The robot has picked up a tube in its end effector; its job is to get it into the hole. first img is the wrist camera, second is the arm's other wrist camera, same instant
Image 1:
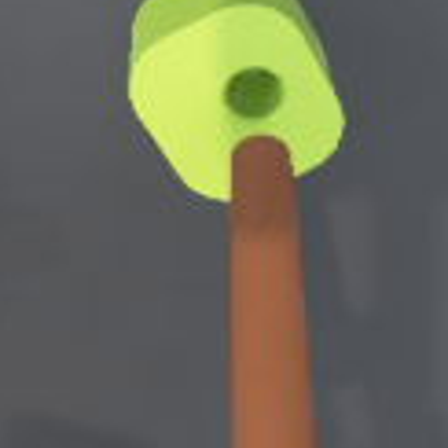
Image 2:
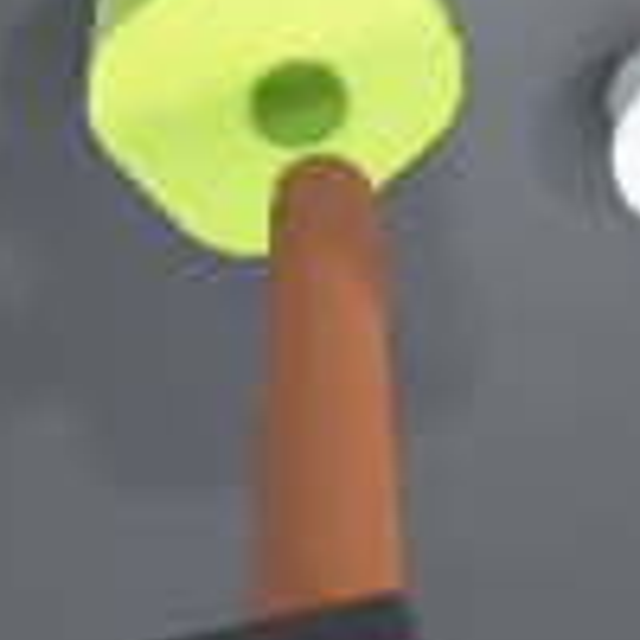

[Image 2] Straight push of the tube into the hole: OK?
No. Tilt the tube's back end 4° right and 2° away from the camera, pivoting on its tip. Shift the tube 1 mm left and 1 mm away from the camera. Then guide it straight in.
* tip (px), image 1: (261, 159)
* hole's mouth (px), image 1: (255, 96)
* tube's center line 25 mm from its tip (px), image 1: (265, 251)
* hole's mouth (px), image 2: (299, 109)
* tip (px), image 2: (322, 200)
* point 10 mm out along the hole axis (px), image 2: (305, 145)
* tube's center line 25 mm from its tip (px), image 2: (322, 314)
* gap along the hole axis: 26 mm
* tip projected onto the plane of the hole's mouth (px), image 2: (305, 100)
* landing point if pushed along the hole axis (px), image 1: (250, 92)
